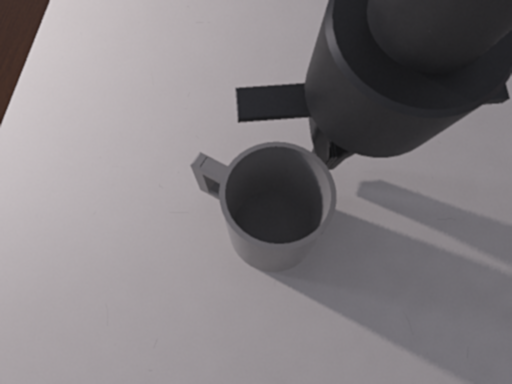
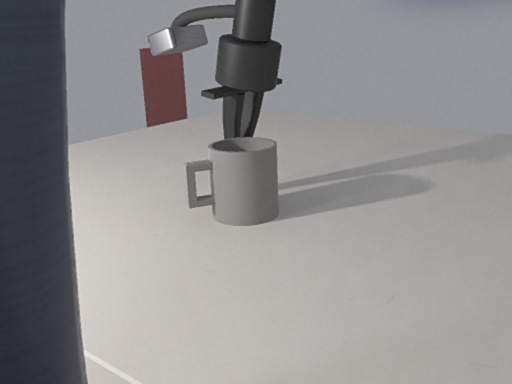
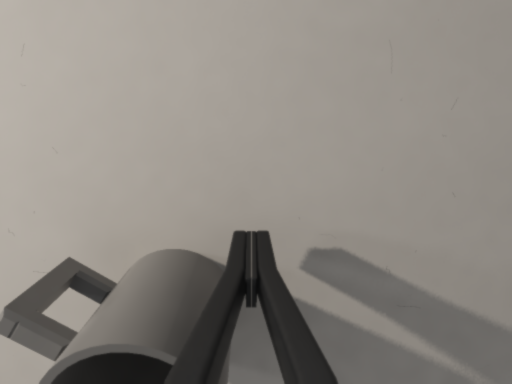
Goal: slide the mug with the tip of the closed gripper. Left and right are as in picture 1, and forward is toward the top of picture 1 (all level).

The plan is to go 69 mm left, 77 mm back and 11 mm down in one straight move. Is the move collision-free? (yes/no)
no
